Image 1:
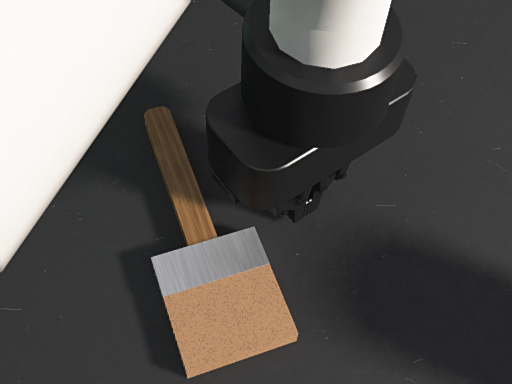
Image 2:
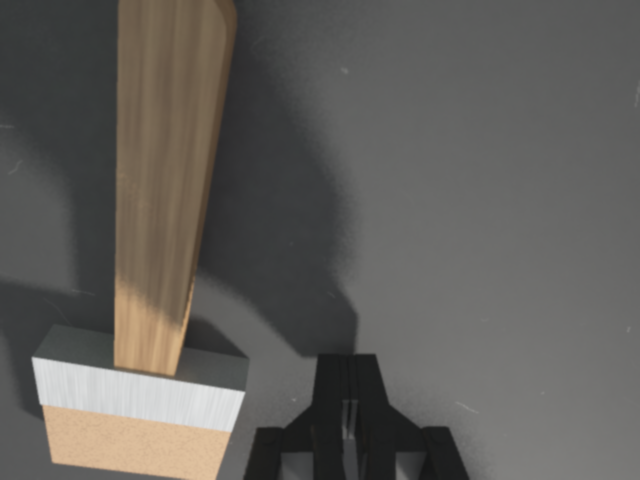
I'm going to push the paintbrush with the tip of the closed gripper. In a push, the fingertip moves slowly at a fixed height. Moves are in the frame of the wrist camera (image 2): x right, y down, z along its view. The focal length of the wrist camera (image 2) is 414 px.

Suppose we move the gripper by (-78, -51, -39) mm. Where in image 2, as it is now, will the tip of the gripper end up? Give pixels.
(33, 214)

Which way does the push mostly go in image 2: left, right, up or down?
left

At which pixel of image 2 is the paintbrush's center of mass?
(149, 365)

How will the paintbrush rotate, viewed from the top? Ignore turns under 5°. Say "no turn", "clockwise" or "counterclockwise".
counterclockwise

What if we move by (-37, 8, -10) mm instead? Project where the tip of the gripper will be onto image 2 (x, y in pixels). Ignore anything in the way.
(229, 409)

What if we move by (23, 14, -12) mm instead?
(421, 431)
